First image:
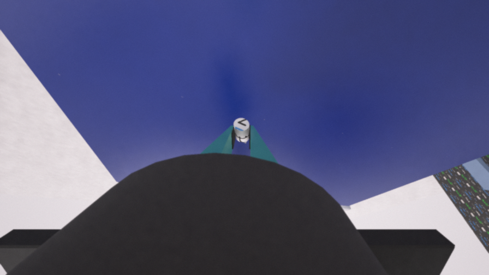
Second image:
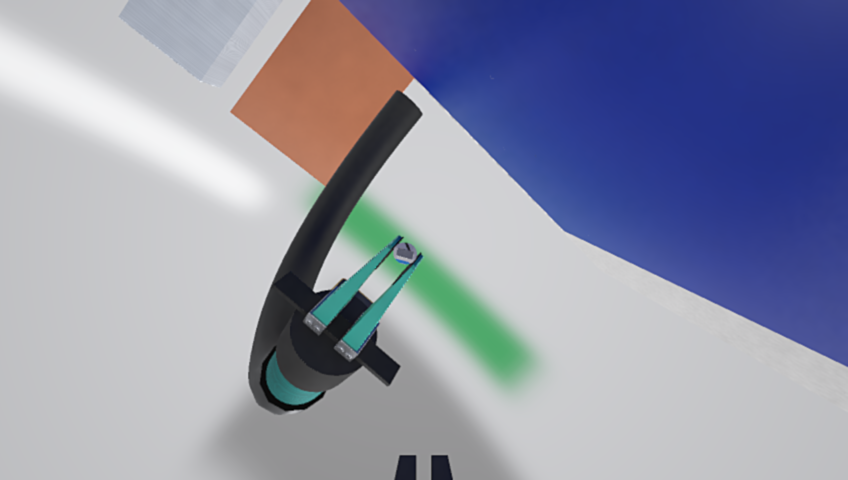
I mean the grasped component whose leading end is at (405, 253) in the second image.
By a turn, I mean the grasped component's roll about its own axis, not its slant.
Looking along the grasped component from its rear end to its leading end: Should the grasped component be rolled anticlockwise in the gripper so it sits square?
Yes

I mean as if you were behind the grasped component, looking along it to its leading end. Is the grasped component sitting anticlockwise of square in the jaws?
No

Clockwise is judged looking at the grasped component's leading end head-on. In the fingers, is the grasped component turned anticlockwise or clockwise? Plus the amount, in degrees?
Anticlockwise, 26 degrees
